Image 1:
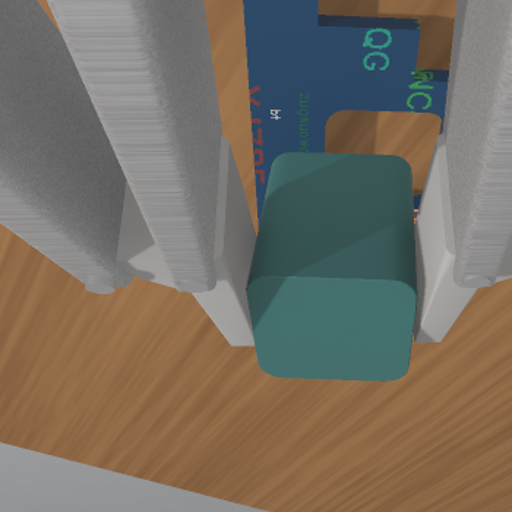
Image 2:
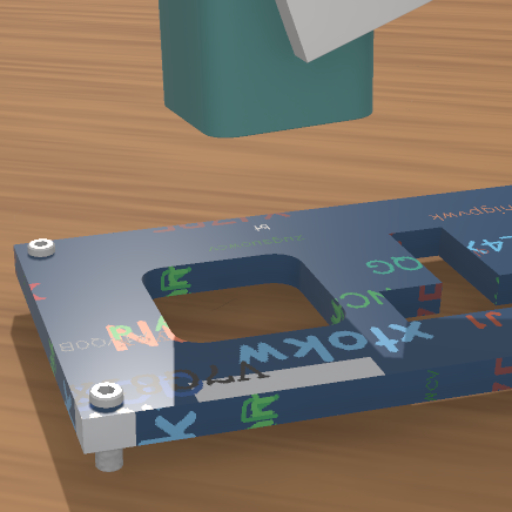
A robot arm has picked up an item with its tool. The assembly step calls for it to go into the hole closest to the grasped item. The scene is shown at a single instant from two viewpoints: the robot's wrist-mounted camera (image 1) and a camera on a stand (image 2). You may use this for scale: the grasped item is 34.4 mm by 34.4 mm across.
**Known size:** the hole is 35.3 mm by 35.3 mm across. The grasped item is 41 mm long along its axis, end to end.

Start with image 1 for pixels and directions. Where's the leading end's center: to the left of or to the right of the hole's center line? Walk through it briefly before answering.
Leading end at [341, 208], hole at [381, 163]
Gap along the axis ≈ 34.1 mm
Pushed straight in, it lands at [339, 136]
Its miss has a component of 40.2 px left
Scale that way ≈ 3.31 px/mm
Offset = 40.2 / 3.31 = 12.1 mm
Final answer: Left
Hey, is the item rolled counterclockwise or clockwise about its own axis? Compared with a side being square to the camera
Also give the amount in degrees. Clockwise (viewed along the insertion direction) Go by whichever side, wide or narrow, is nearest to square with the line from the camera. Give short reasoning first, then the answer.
Across its leading end, its midline runs from [275, 206] to [408, 211]
Square to the camera, that would run from [275, 203] to [408, 214]
So it's rolled about 4° counterclockwise
Final answer: Counterclockwise, 4°
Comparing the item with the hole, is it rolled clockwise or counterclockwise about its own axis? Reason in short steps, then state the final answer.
Across its leading end, its midline runs from [275, 206] to [408, 211]
Matched to the hole, that would run from [275, 204] to [408, 213]
So it's rolled about 3° counterclockwise
Final answer: Counterclockwise
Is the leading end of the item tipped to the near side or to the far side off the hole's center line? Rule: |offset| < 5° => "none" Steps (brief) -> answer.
If it were straight, the item would be seen about 39° from end-on
It's seen about 40° from end-on
Its back end leans 40 - 39 = 1° to the far side, so its leading end points to the near side
Final answer: none
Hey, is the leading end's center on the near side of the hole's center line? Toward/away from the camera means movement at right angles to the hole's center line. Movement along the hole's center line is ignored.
Yes
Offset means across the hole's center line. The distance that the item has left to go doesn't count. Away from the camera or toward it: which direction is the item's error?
Toward the camera.
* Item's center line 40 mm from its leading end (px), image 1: [332, 329]
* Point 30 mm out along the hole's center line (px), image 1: [388, 226]
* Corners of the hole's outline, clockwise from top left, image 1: [326, 109], [448, 113], [430, 209], [323, 207]
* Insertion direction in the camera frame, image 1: [-0.03, -0.73, 0.69]
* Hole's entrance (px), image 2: [240, 295]
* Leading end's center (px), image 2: [265, 108]
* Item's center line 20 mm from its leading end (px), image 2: [262, 6]
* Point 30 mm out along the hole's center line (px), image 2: [242, 154]
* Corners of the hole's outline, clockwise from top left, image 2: [135, 270], [292, 251], [355, 322], [179, 346]
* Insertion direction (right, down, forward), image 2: [0.03, 0.88, 0.48]
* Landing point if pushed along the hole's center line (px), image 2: [260, 263]
